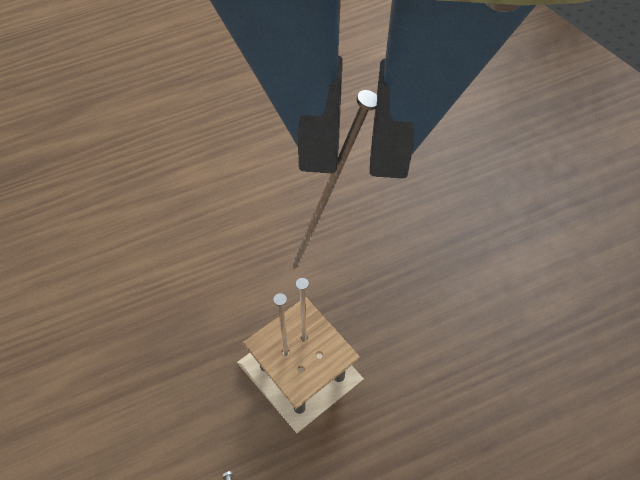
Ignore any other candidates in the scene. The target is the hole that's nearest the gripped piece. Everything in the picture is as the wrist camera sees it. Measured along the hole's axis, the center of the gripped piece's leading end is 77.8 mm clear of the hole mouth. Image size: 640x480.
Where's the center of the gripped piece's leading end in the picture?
(293, 269)
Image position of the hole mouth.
(300, 369)
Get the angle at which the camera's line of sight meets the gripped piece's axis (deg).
31°
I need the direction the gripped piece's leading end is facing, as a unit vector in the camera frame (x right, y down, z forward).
[-0.24, 0.52, 0.82]
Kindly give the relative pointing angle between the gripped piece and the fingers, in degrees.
14°
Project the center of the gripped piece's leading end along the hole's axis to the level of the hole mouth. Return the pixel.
(299, 368)
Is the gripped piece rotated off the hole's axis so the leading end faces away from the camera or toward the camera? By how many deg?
away, 1°
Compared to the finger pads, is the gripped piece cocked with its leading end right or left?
left
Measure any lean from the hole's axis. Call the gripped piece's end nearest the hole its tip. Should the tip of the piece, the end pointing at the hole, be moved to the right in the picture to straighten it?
Yes
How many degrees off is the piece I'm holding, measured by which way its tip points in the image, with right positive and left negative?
-14°
